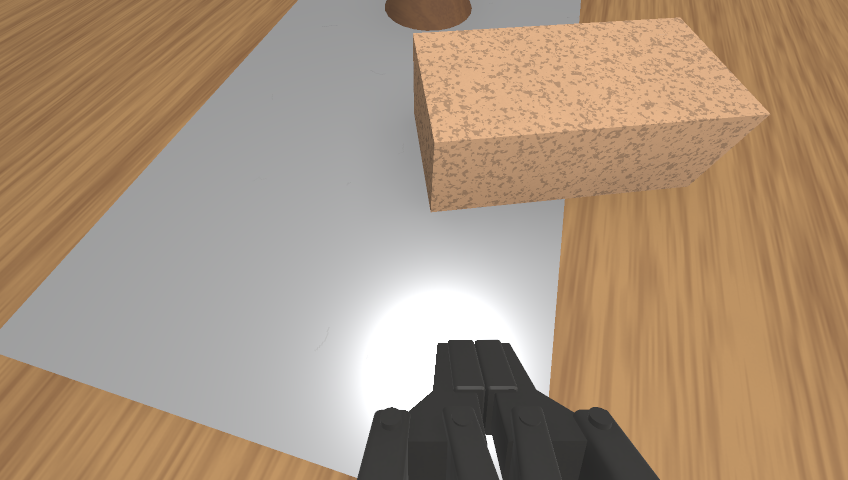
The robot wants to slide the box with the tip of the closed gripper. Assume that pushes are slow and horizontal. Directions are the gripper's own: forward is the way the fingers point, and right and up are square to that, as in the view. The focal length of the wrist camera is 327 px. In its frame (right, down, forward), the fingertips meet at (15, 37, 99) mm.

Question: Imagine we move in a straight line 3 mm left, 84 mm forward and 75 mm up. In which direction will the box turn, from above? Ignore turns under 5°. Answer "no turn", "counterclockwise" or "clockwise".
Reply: clockwise

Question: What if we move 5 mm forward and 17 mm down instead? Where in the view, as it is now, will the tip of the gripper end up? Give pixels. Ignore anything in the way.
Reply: (467, 392)

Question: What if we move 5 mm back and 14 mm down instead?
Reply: (472, 407)

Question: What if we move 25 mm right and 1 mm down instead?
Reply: (553, 364)

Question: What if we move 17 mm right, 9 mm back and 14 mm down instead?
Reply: (531, 422)

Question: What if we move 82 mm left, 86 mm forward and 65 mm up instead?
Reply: (283, 129)

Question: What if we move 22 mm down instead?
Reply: (468, 416)
